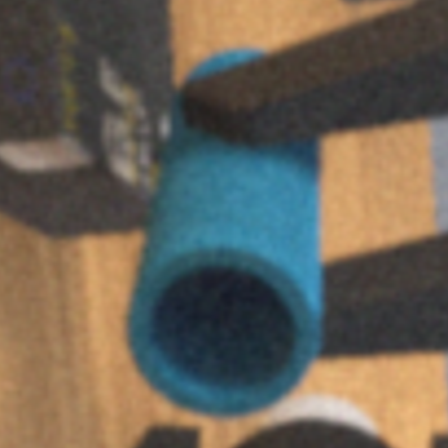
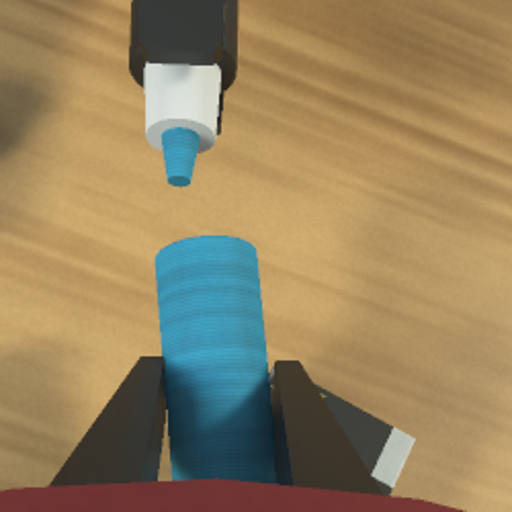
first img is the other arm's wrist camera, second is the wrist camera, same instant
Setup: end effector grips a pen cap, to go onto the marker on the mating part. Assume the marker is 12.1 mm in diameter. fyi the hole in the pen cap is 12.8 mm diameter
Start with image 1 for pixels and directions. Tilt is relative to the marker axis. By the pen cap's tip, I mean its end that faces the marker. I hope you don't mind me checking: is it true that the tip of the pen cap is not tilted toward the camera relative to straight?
Yes
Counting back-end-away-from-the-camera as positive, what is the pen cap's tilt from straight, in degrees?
-6.4 degrees
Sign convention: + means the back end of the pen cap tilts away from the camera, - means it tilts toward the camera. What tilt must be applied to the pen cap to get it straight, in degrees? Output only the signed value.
+6.4
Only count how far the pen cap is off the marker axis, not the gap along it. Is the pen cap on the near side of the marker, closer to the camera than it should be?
Yes
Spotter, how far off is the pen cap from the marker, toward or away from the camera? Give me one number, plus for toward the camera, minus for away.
+4 mm
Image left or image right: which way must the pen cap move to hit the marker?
Image right
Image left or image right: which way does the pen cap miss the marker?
Image left
